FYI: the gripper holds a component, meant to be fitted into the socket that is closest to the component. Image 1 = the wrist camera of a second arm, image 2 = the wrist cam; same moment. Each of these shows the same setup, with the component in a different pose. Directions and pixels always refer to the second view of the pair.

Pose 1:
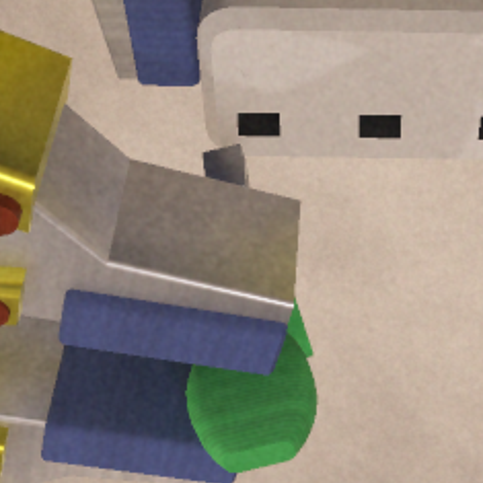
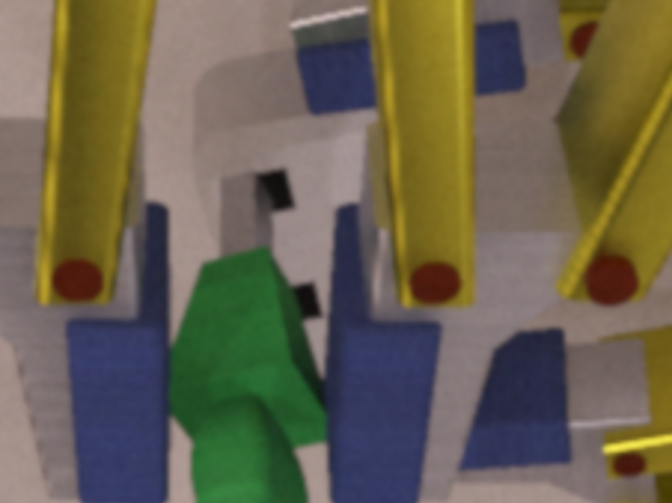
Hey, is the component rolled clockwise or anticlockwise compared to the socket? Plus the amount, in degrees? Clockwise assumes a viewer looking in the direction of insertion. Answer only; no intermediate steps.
Anticlockwise, 9°
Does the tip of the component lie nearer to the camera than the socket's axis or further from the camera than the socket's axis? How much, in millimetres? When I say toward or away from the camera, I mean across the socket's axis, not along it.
Nearer, 4.2 mm
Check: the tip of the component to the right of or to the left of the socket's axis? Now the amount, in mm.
Left, 2.8 mm
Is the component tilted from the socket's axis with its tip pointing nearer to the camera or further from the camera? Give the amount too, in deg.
Nearer, 11°
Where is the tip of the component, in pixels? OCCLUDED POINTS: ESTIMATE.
(246, 188)
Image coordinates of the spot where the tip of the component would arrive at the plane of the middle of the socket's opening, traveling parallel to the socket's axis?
(245, 163)

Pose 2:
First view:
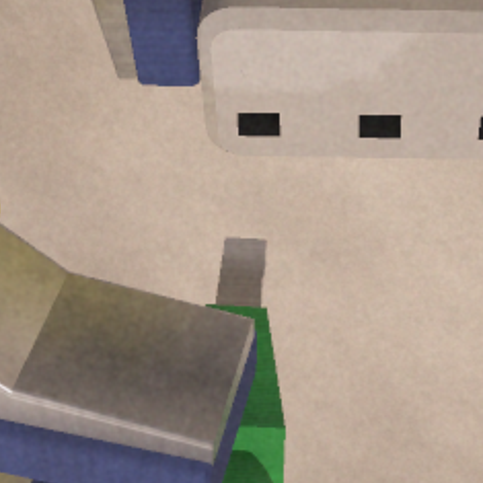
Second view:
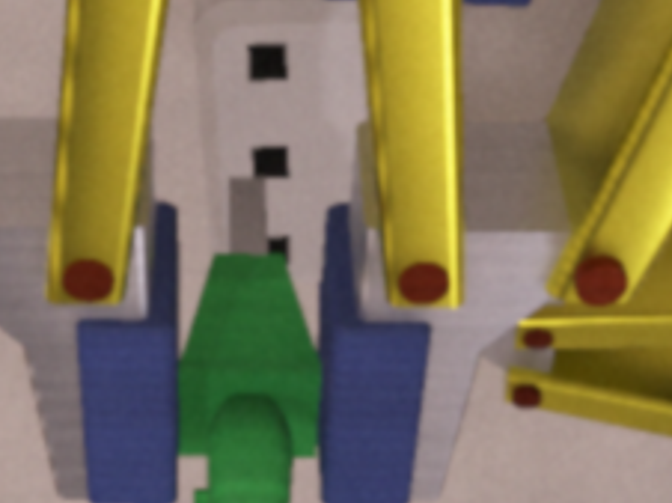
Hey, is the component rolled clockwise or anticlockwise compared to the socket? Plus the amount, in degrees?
Clockwise, 3°
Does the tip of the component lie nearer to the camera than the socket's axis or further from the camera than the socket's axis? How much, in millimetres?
Nearer, 0.2 mm
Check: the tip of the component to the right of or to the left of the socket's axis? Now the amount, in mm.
Left, 2.7 mm
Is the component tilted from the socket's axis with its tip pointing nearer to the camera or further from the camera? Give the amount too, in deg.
Further, 1°
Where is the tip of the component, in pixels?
(247, 192)
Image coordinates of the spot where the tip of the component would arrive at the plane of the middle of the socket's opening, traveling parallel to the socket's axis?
(244, 61)
